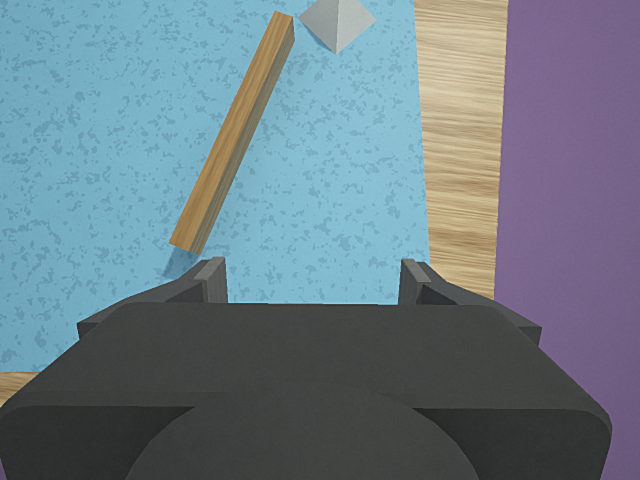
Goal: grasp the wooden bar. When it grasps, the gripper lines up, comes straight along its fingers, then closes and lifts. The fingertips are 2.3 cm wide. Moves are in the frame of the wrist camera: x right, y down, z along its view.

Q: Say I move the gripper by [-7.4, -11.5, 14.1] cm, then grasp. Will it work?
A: No

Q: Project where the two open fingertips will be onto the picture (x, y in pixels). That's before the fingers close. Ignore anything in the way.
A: [184, 129] and [276, 130]

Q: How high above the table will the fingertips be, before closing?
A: 3.6 cm

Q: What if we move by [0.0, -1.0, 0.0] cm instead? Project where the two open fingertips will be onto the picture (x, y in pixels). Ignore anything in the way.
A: [227, 261] and [398, 262]

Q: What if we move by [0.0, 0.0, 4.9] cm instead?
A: [248, 273] and [380, 274]

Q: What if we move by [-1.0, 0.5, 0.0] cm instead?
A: [205, 293] and [377, 295]

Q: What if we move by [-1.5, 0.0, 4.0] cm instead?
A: [220, 274] and [357, 276]
